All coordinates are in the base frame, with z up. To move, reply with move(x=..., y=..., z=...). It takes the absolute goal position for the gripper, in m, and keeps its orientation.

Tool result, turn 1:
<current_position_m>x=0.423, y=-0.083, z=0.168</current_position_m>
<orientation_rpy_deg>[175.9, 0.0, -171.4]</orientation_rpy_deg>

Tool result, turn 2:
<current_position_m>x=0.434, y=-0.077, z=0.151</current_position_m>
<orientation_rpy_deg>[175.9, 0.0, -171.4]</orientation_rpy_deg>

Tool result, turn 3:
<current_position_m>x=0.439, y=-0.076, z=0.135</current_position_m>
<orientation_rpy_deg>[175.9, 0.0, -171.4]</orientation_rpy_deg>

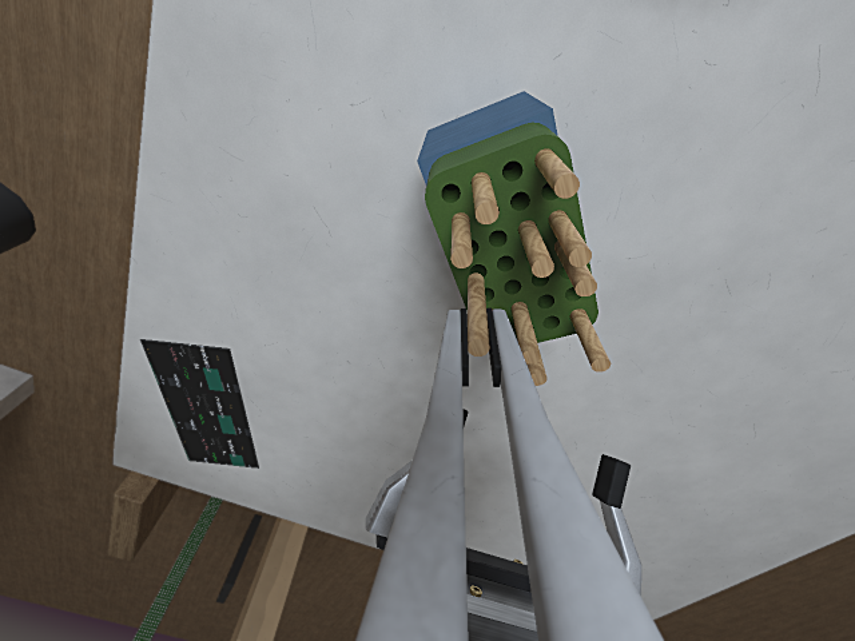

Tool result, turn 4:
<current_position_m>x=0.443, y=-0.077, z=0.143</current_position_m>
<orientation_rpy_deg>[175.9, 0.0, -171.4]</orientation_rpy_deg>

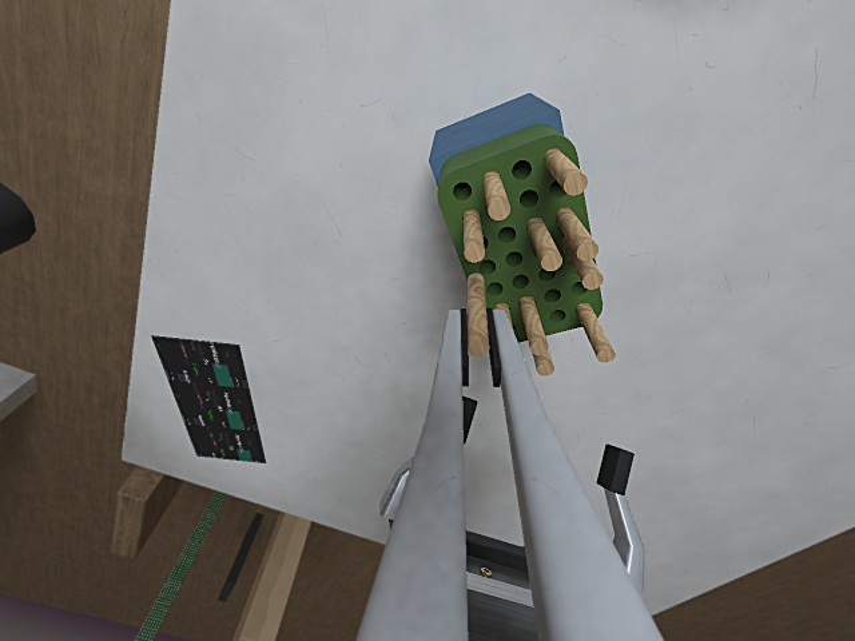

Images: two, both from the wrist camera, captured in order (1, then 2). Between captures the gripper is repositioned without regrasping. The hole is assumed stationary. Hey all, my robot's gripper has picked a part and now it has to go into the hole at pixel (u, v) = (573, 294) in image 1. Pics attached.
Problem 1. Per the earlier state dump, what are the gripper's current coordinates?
x=0.443, y=-0.077, z=0.143
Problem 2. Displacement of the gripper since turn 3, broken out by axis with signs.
x=0.004, y=-0.001, z=0.008
